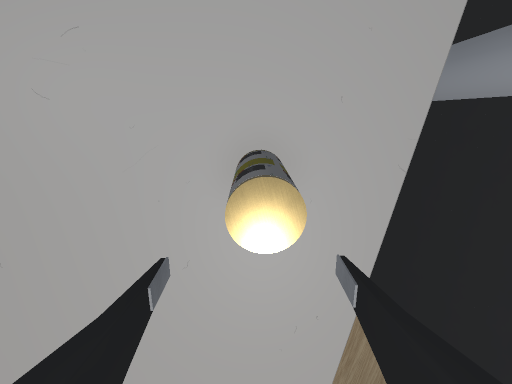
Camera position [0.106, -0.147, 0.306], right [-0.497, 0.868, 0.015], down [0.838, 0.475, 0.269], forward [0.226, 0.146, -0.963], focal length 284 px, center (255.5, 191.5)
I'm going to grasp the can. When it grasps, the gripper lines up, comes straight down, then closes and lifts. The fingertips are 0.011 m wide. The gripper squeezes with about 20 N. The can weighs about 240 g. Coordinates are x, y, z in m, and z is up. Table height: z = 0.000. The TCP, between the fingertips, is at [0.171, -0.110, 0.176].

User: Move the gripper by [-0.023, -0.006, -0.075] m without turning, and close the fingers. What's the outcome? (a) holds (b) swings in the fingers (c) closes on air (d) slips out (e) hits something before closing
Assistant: a

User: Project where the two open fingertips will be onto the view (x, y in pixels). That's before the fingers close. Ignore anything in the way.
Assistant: [203, 186] and [318, 185]

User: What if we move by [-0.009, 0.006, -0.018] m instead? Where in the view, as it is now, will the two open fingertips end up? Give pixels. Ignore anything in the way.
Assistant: [194, 241] and [344, 239]

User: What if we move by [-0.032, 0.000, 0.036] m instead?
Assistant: [180, 248] and [413, 245]

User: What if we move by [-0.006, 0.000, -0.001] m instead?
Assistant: [174, 256] and [341, 254]

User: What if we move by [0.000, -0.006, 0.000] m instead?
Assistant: [158, 261] and [326, 258]

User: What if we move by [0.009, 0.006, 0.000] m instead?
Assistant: [171, 285] and [334, 282]

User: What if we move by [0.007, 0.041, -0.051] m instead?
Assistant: [238, 261] and [357, 260]

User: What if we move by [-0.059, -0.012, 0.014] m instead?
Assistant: [195, 159] and [402, 158]
